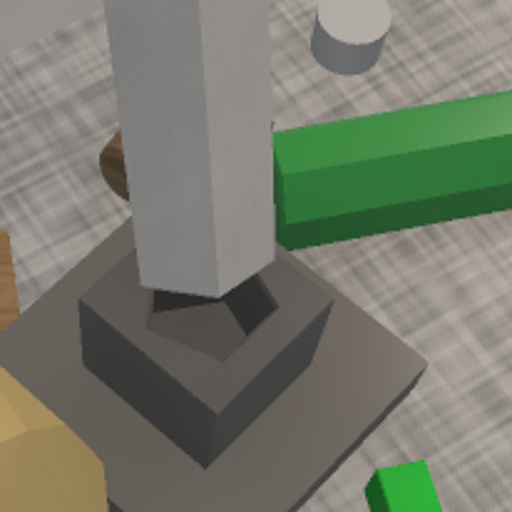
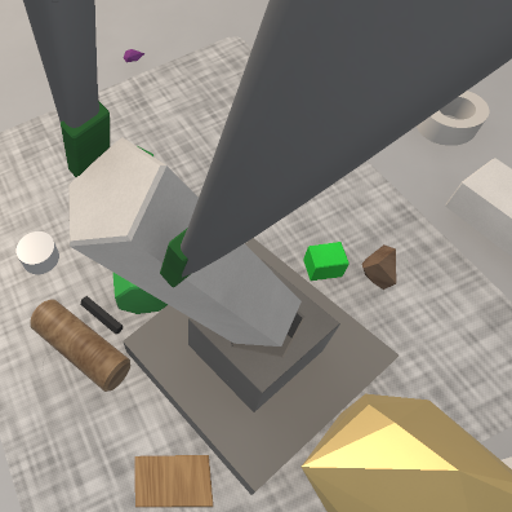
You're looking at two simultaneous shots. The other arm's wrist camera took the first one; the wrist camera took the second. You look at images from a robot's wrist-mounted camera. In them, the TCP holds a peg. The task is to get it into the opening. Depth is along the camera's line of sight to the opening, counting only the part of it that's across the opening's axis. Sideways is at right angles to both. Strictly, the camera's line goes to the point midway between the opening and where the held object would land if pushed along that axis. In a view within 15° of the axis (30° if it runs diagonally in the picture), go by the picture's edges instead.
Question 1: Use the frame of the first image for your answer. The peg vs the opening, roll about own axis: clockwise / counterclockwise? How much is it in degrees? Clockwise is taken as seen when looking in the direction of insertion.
0°

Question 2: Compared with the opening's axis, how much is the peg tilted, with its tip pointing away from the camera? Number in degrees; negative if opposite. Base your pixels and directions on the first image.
-26

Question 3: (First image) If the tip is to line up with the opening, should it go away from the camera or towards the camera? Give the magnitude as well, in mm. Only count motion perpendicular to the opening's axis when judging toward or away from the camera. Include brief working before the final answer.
The first image: tip at [203, 266], opening at [207, 298]
The second image: tip at [261, 313], opening at [262, 320]
Let g be the gap along the axis, d the offset away from the first image's camera, and s the offset to the right in the first image
s ≈ -2.2 mm
In the first image it looks 8.4 mm out along the axis: 0.56 g + 0.83 d + 0.01 s = 8.4
In the second image it looks -1.3 mm across the axis (right is positive): -0.99 d - 0.11 s = -1.3
Solving: g = 12.7 mm, d = 1.6 mm
Answer: 1.6 mm towards

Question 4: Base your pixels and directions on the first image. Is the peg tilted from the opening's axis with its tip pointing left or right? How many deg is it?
12° right

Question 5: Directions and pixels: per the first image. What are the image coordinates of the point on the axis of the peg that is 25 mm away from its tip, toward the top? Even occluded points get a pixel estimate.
[196, 177]

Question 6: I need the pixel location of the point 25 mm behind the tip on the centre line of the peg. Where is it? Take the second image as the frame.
[241, 297]

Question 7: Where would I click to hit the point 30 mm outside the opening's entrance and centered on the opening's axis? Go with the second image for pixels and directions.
[270, 294]

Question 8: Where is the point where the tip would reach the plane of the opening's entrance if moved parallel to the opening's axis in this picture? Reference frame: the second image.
[258, 324]

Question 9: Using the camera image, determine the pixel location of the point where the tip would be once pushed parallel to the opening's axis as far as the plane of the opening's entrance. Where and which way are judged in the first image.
[200, 292]

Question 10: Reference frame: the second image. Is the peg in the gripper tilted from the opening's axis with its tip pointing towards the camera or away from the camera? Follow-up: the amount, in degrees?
16° away
